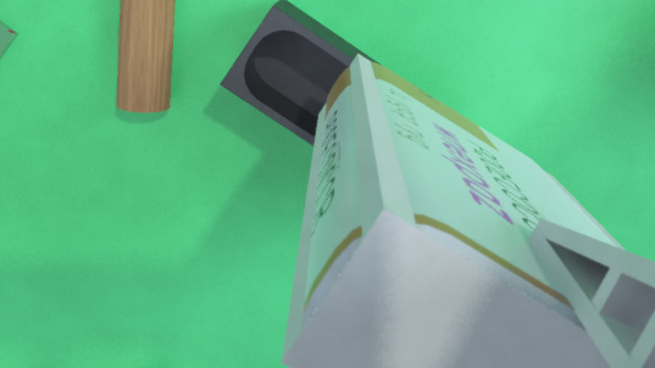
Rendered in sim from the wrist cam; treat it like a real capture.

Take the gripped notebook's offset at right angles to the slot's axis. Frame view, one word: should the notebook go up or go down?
up
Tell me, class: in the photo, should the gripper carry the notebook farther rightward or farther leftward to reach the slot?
It should carry it farther leftward.
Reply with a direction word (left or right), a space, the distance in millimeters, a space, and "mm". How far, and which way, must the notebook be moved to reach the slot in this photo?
left 25.5 mm
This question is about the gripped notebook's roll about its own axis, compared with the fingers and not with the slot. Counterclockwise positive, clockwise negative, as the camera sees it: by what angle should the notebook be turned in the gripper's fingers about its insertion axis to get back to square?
7°
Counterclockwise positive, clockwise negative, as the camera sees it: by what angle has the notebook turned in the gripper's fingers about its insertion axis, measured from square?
-7°
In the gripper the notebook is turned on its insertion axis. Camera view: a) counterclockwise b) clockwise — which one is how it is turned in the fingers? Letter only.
b
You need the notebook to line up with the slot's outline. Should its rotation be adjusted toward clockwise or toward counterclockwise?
It should be adjusted toward clockwise.
